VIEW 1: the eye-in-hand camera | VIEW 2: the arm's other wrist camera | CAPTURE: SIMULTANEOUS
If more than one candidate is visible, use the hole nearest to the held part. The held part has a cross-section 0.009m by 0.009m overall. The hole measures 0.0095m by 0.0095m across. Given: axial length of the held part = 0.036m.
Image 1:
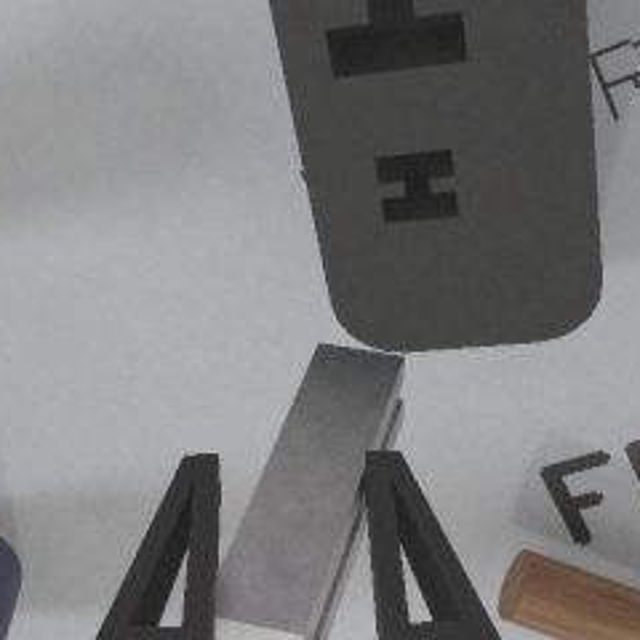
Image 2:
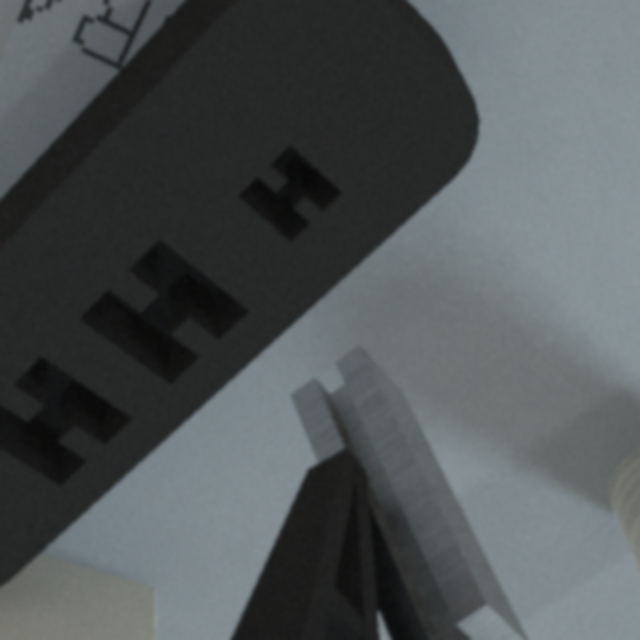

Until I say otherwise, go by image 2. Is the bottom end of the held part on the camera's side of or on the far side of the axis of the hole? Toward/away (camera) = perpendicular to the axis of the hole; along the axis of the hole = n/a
far side

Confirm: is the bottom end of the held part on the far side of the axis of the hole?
yes

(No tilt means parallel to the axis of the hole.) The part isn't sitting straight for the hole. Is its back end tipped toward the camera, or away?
Away

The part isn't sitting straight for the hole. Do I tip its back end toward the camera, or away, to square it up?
Toward

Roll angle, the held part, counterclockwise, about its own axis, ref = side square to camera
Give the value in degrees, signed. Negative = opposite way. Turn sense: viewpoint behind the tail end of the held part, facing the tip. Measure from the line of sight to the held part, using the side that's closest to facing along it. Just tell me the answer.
14

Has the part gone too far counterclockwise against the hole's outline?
No

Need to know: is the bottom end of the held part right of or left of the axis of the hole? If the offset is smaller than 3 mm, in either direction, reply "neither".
neither
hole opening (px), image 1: [417, 187]
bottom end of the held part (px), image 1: [361, 382]
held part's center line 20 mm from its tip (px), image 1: [307, 521]
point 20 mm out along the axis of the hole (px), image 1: [406, 274]
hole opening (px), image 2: [290, 195]
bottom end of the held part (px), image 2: [347, 393]
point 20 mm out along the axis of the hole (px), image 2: [307, 274]
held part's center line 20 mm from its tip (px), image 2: [407, 525]
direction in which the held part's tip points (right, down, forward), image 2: [-0.29, -0.67, 0.68]
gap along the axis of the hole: 40.5 mm
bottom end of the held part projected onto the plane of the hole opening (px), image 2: [306, 213]
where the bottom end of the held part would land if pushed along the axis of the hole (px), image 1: [391, 187]
